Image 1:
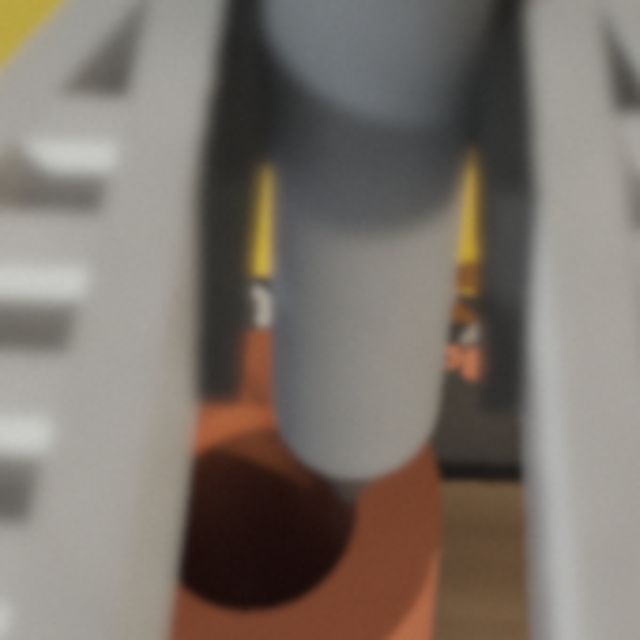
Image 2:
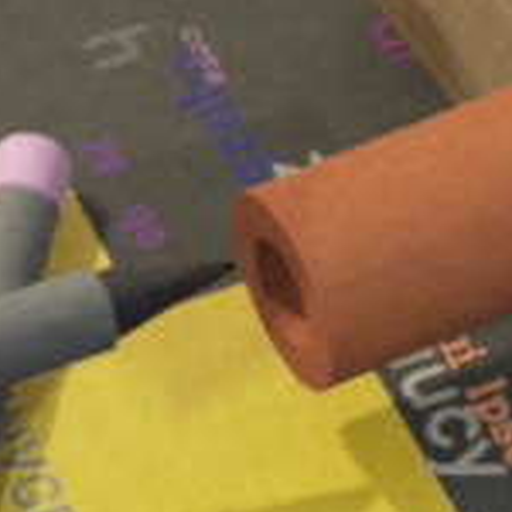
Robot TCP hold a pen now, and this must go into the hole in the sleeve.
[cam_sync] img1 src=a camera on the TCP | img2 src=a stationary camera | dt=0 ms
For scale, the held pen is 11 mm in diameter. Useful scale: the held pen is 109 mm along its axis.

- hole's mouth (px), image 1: (253, 505)
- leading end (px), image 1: (349, 495)
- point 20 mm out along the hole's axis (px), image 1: (248, 378)
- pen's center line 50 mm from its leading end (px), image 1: (367, 175)
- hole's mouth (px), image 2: (281, 293)
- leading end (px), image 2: (233, 264)
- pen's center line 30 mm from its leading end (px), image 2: (19, 335)
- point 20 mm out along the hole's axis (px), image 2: (140, 350)
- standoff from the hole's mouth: 3 mm
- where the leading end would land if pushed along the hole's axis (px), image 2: (255, 255)
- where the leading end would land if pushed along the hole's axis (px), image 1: (349, 514)

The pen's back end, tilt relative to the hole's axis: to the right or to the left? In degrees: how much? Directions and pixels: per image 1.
0 deg

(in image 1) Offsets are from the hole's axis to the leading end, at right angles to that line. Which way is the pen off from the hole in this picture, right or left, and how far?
Right, 7 mm

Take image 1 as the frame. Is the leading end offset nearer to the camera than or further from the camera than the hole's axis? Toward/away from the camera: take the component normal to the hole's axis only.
nearer

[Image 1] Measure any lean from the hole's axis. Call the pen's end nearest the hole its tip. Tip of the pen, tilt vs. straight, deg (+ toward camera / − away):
-4°

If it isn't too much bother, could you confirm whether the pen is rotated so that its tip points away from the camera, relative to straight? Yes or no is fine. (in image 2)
Yes

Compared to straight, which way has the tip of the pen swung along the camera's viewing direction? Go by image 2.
Away from the camera
